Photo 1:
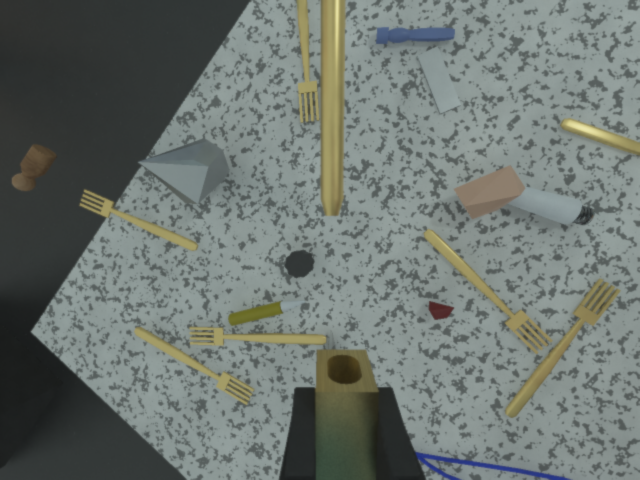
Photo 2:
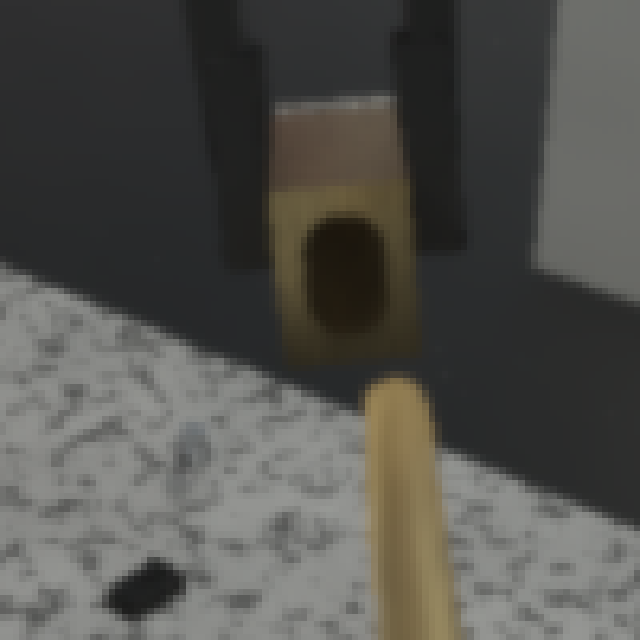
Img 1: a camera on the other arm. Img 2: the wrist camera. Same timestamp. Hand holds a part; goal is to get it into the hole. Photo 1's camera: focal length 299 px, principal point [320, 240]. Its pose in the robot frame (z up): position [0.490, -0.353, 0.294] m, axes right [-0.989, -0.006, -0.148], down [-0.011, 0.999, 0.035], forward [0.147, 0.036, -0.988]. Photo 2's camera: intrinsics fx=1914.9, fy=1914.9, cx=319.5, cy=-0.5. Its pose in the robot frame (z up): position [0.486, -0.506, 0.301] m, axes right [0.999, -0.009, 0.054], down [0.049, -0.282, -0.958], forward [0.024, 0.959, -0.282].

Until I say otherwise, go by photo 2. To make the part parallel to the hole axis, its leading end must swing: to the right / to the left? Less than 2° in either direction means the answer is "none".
none
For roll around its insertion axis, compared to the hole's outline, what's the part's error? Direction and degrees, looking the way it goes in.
Clockwise 5°
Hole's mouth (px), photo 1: [343, 368]
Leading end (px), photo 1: [332, 215]
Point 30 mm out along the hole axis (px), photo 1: [345, 260]
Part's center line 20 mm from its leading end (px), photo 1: [332, 132]
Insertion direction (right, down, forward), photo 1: [0.00, 0.99, 0.15]
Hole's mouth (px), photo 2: [346, 275]
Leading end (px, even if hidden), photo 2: [394, 418]
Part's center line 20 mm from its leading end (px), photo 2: [405, 519]
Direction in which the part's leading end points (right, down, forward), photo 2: [0.00, -0.17, 0.99]
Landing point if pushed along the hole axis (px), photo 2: [377, 268]
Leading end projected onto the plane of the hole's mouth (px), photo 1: [331, 369]
